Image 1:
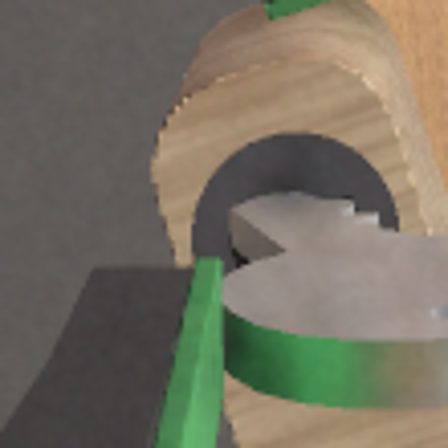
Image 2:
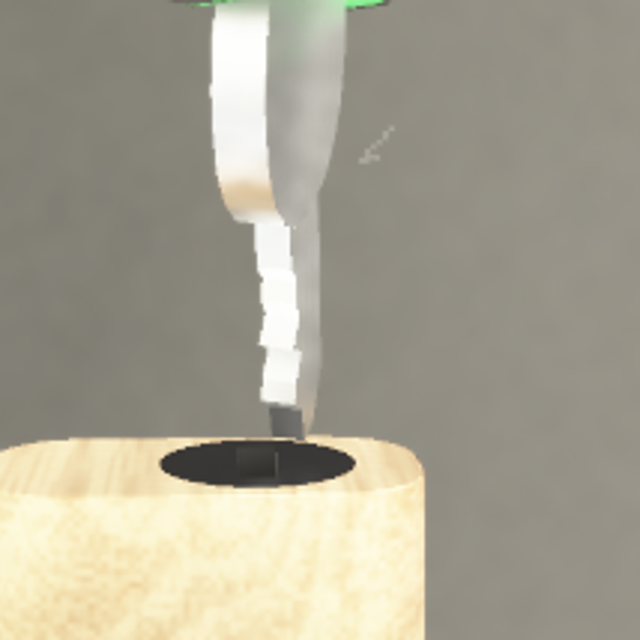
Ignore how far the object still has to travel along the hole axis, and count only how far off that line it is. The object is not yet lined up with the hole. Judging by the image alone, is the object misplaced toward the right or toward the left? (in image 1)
Toward the left
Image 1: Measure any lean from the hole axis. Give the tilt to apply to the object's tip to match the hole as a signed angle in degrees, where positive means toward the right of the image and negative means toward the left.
+18°
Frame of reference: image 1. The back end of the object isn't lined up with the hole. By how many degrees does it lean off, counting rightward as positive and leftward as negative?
+18°
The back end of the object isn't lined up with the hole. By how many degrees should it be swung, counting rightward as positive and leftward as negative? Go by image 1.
-18°
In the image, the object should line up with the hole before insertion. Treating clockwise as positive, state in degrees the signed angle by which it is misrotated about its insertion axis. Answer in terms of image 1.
+17°
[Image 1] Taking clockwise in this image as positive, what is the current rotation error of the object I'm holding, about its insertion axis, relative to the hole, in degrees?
+17°
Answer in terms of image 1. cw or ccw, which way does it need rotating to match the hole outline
ccw
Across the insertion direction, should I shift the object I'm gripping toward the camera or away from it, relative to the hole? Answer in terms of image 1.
I should shift it away from the camera.
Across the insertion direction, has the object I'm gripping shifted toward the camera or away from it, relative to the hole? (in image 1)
It has shifted toward the camera.
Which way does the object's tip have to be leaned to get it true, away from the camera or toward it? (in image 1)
Toward
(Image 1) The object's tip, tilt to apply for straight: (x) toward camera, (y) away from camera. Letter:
x
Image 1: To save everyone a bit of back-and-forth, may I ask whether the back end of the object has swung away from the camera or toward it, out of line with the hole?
Toward
